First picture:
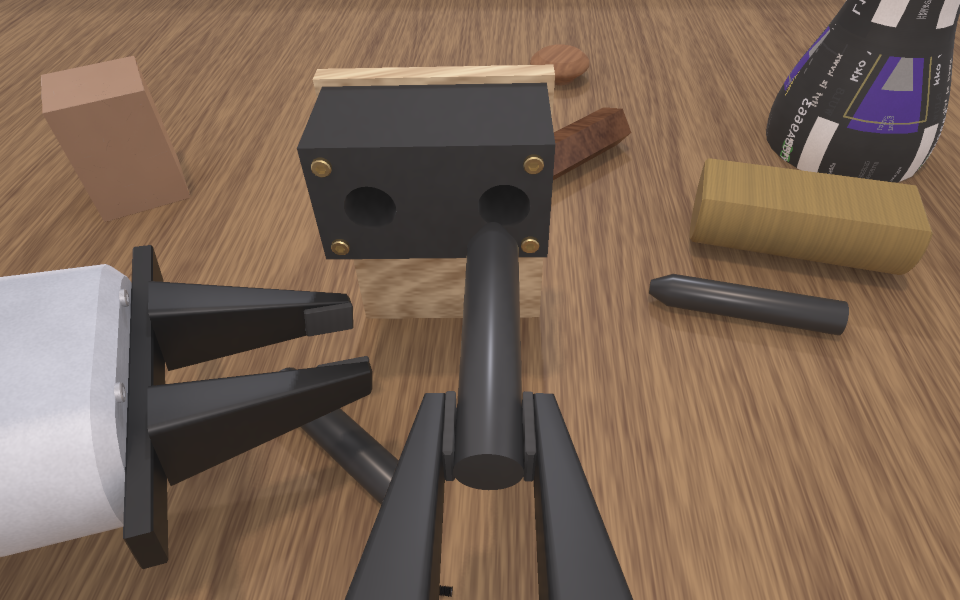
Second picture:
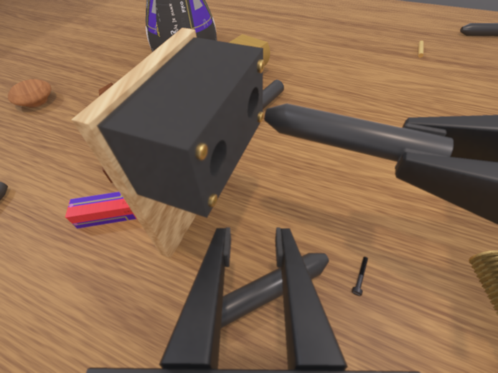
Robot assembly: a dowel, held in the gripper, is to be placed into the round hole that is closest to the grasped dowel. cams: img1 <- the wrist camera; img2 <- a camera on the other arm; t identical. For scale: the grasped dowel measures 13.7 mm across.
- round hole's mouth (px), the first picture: (504, 206)
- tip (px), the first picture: (493, 230)
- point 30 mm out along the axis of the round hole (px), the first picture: (505, 279)
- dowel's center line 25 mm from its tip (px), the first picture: (491, 293)
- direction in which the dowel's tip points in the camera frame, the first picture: [0.03, -0.71, 0.70]
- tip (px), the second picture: (266, 114)
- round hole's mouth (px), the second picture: (253, 103)
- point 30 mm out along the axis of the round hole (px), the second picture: (317, 116)
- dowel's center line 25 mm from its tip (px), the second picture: (319, 127)
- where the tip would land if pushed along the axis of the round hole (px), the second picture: (251, 111)
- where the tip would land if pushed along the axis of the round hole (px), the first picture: (493, 213)
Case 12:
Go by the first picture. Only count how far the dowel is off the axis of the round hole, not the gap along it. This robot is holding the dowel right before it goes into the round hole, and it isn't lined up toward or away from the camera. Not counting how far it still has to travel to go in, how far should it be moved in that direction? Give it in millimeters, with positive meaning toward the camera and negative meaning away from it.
+2.4 mm
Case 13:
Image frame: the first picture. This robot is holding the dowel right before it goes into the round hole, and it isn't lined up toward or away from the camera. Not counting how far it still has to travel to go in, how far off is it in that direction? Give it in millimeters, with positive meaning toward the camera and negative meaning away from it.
-2.4 mm
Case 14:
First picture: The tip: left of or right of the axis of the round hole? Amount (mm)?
3.2 mm left
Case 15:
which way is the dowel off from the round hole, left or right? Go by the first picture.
left
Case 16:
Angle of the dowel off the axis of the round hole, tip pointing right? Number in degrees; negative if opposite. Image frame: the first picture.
+1
